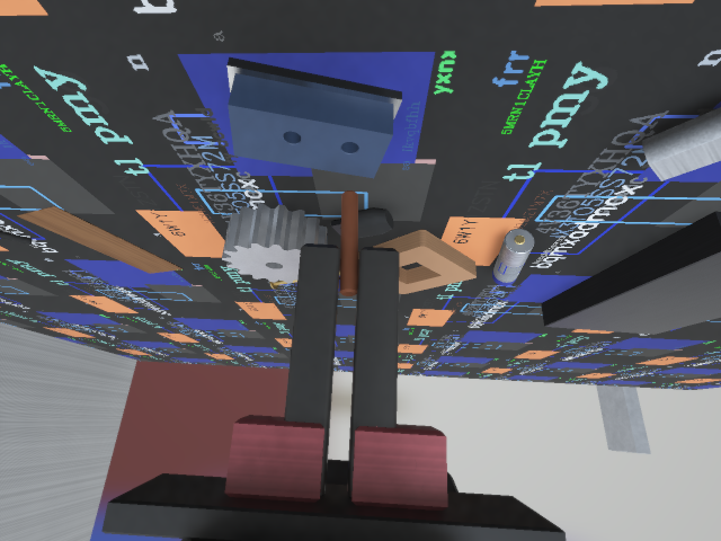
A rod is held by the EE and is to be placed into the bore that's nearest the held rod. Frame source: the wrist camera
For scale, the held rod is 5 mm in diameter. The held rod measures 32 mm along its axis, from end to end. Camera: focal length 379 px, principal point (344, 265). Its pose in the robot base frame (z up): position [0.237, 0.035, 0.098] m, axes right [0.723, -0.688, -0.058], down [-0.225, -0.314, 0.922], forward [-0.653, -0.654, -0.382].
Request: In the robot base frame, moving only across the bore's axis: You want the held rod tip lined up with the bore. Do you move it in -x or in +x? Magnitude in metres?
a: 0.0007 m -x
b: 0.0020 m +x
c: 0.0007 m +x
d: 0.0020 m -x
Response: d

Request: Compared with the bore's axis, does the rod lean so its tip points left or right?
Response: left

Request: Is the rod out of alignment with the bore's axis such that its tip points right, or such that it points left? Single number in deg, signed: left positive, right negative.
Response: 2.5

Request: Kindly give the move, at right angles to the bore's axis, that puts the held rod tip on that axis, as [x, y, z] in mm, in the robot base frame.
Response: [-2.0, -0.7, 0.0]

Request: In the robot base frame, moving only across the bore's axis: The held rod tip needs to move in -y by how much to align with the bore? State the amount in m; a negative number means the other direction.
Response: 0.0007

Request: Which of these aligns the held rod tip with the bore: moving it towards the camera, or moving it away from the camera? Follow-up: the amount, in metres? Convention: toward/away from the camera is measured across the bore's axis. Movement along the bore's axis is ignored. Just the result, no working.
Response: away, 0.0019 m

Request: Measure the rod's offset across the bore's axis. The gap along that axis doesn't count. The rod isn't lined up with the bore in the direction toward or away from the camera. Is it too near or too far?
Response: Too near

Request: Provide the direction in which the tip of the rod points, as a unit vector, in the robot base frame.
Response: [-0.03, 0.03, -1.00]

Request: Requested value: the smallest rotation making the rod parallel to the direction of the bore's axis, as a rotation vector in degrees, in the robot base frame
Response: [-2, -2, 0]
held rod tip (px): (349, 193)
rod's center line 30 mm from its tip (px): (348, 288)
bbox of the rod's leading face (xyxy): [343, 190, 356, 197]
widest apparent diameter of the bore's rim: 17 px
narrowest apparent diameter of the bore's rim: 11 px
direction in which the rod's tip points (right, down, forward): [0.01, -0.92, 0.39]
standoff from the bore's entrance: 0.0185 m
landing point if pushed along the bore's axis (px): (352, 144)
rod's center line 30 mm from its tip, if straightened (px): (344, 288)
